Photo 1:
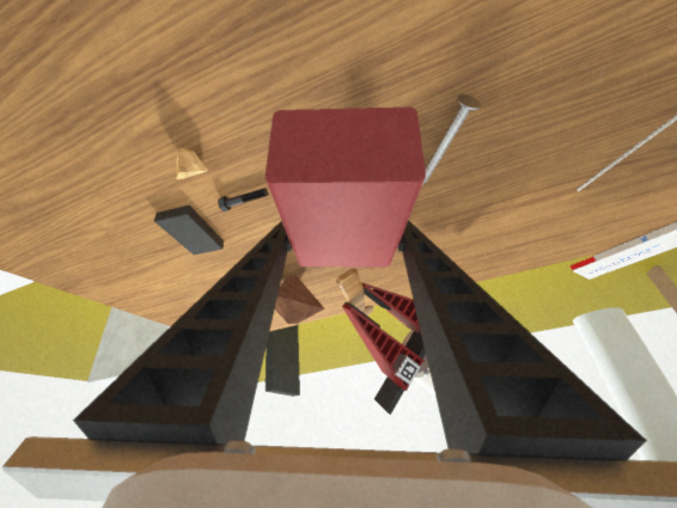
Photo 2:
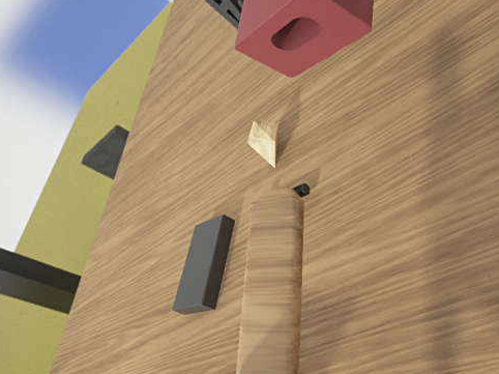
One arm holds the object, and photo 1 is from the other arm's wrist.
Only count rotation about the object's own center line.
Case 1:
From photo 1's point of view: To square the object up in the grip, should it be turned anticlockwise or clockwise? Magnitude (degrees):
23 degrees anticlockwise
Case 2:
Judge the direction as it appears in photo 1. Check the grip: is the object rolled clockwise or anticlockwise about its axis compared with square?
Clockwise
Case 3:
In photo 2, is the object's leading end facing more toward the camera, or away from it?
Away
